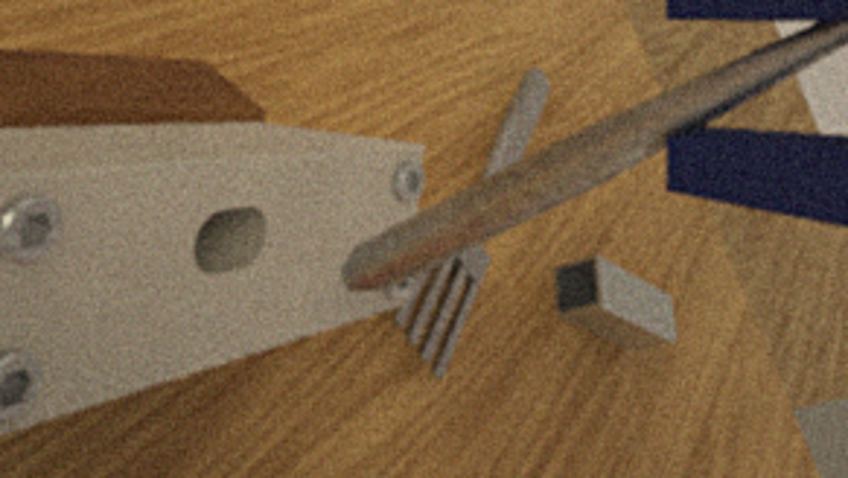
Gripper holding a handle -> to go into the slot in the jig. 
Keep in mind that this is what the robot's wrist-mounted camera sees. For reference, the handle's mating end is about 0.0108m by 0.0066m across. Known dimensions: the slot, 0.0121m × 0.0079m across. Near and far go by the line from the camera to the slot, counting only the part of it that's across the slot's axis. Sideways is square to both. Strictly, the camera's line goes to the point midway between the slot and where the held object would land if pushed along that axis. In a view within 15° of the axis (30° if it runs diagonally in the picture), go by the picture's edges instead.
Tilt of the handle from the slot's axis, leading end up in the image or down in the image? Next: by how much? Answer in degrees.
29 degrees down

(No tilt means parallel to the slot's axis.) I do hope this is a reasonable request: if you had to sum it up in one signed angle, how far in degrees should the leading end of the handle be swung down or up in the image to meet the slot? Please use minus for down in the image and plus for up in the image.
+29°

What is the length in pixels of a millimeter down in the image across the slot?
8.4

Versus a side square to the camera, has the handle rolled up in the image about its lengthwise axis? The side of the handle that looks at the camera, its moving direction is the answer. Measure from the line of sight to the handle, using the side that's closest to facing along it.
yes

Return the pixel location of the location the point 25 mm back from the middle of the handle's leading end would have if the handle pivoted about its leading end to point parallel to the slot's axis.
(523, 309)

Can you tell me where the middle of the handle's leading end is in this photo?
(357, 275)

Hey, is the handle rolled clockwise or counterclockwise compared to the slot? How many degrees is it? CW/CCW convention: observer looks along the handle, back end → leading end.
2 degrees counterclockwise

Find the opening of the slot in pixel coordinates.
(232, 239)

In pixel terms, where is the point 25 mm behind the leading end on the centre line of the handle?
(506, 199)

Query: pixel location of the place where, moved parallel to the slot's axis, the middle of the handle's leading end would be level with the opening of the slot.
(290, 261)

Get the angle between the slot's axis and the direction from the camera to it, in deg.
47

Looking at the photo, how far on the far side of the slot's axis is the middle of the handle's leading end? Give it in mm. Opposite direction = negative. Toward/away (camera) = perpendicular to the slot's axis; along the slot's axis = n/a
+11.8

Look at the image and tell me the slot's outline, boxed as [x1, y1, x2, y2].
[194, 206, 267, 274]
